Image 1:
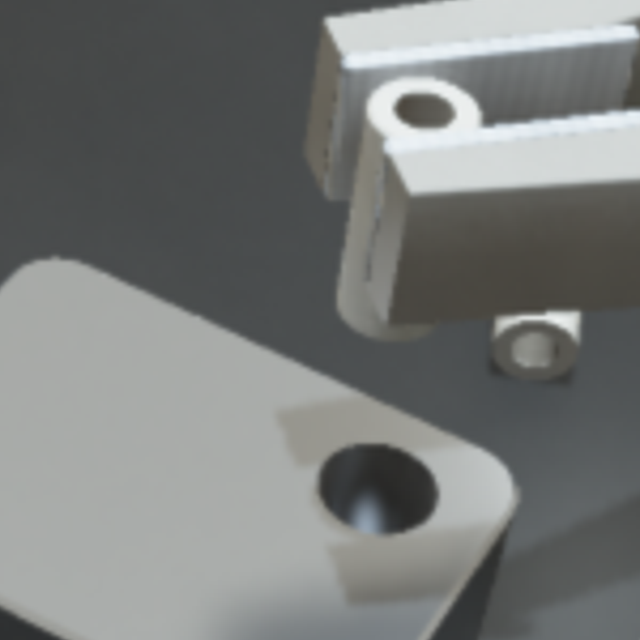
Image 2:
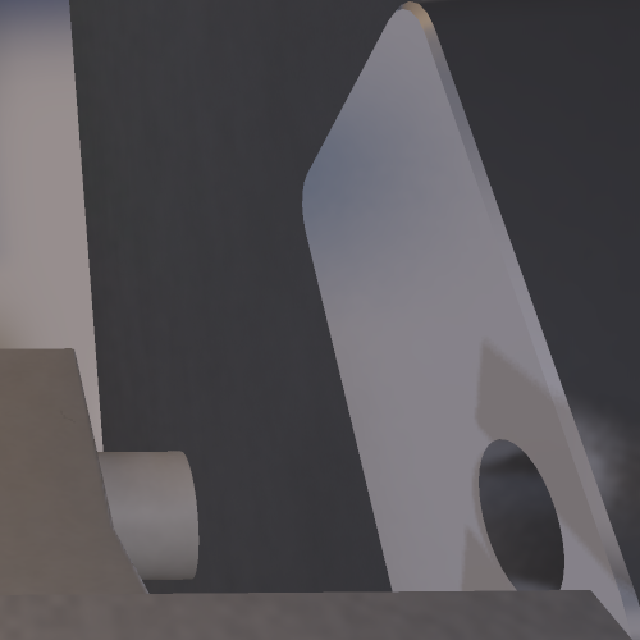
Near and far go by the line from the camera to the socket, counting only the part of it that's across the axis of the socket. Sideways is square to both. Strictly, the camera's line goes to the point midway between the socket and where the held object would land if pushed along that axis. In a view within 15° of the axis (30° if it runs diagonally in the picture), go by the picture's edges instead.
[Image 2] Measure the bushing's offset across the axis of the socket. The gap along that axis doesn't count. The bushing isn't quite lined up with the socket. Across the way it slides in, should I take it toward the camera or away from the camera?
toward

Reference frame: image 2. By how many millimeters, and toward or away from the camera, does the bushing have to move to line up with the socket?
3 mm toward the camera.

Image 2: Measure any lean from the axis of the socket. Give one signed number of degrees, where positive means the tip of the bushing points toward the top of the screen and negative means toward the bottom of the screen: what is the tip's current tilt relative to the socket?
-3

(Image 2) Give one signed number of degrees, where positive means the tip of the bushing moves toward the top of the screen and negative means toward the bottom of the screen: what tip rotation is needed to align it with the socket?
3

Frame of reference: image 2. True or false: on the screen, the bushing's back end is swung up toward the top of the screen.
True

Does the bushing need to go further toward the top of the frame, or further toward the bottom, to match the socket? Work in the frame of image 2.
Further toward the bottom

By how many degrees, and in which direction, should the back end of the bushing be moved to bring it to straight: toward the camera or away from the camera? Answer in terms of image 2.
2°, away from the camera
